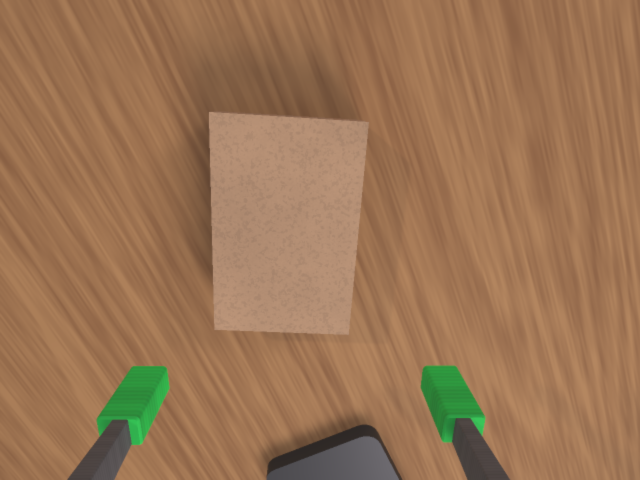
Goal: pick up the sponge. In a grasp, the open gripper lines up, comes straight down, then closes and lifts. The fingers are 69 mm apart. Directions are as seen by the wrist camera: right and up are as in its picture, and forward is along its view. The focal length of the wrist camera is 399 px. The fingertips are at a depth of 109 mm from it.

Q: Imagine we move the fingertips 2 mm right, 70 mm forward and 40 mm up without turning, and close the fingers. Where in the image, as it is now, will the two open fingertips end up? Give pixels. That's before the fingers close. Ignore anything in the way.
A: (231, 234) and (385, 236)

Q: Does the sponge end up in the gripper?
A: No.
